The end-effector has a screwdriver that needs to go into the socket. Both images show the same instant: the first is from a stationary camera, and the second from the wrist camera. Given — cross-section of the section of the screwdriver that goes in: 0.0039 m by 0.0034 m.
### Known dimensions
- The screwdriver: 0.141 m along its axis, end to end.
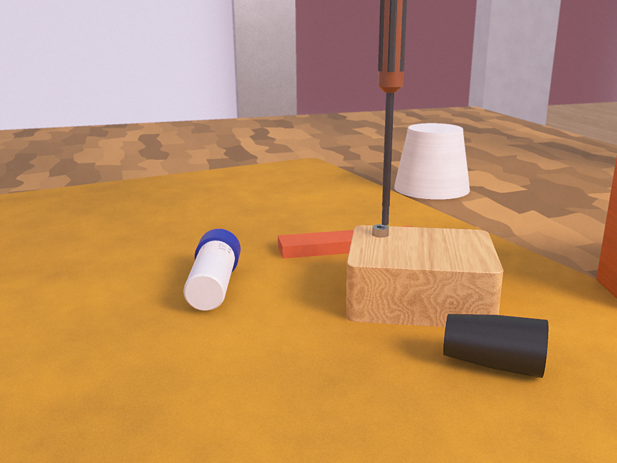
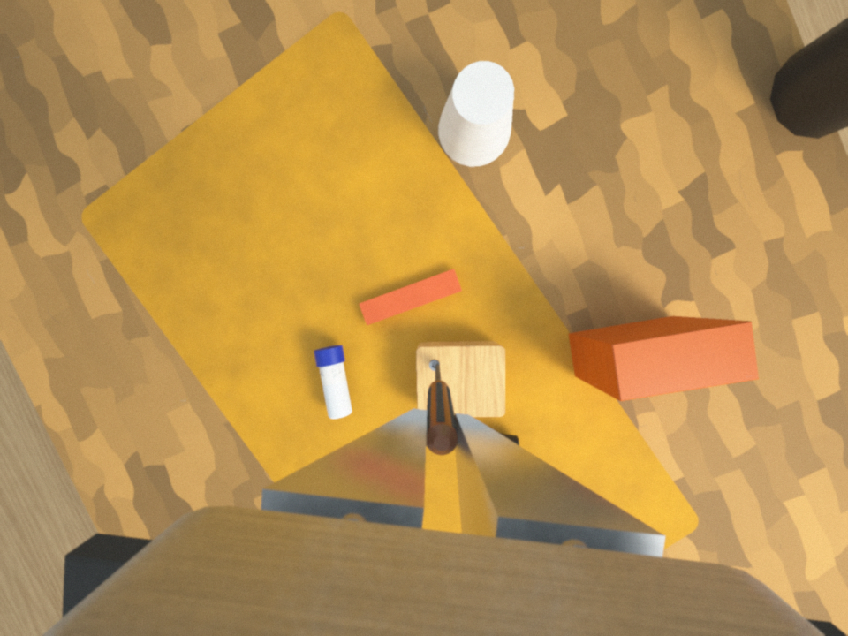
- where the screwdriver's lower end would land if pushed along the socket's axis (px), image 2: [437, 365]

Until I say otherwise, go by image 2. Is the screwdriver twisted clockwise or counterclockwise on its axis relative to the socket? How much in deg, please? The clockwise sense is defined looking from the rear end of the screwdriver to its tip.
Can't tell exactly from this view: somewhere between 30 deg clockwise and 18 deg counterclockwise. A closer look or another angle would help.
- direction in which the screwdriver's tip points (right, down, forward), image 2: [0.03, -0.05, 1.00]
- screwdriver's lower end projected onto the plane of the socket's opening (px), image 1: [385, 227]

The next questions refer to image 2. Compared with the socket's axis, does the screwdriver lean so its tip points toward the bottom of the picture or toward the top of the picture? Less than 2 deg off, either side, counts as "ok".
ok
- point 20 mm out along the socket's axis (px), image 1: [382, 189]
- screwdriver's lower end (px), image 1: [385, 224]
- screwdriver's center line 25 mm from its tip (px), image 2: [437, 372]
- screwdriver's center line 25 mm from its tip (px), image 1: [386, 177]
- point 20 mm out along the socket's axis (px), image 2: [434, 370]
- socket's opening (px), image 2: [434, 365]
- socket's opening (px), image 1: [380, 226]
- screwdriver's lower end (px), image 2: [437, 365]
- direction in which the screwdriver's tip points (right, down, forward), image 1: [0.01, 0.94, 0.34]

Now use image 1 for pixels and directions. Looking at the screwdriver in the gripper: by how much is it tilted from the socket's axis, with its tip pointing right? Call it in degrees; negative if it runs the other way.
0

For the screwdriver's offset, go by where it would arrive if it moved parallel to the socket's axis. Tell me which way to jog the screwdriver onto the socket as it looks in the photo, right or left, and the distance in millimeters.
Left, 2 millimeters

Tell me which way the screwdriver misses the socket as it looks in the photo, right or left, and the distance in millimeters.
Right, 2 millimeters

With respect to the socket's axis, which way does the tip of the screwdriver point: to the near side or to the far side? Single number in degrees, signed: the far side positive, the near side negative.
0
